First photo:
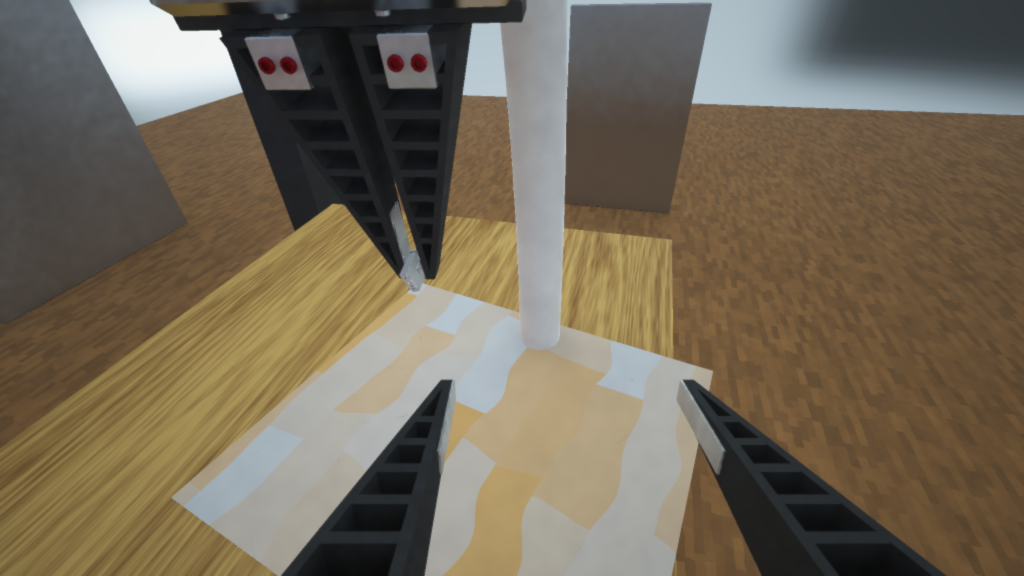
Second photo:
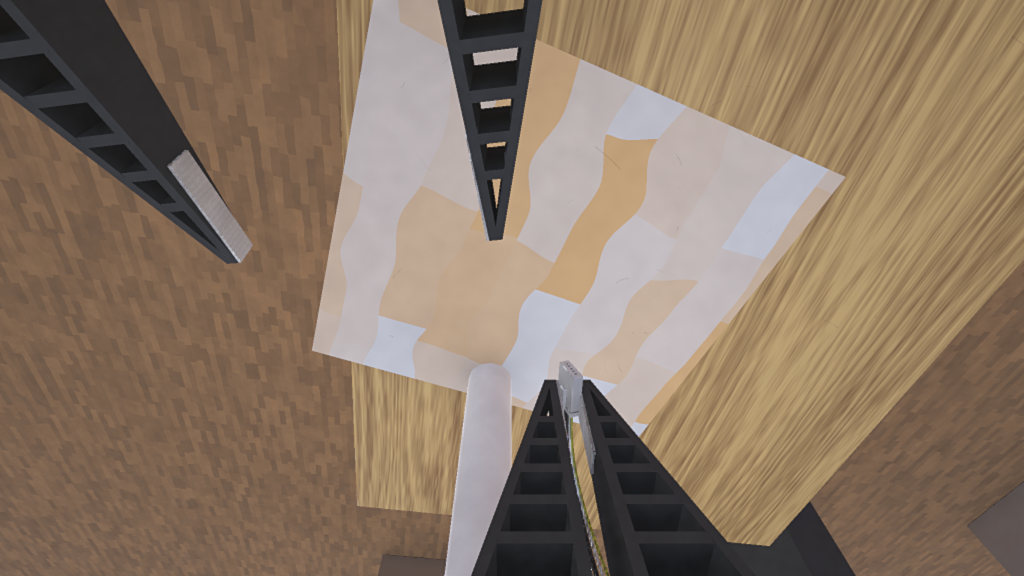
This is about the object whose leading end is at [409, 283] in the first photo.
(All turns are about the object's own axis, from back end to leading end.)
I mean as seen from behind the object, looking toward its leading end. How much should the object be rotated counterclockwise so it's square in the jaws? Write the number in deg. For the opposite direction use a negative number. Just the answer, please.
20
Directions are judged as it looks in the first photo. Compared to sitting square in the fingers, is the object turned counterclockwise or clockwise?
Counterclockwise
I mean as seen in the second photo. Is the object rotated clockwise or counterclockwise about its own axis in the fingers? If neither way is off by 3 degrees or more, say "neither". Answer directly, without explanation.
Counterclockwise
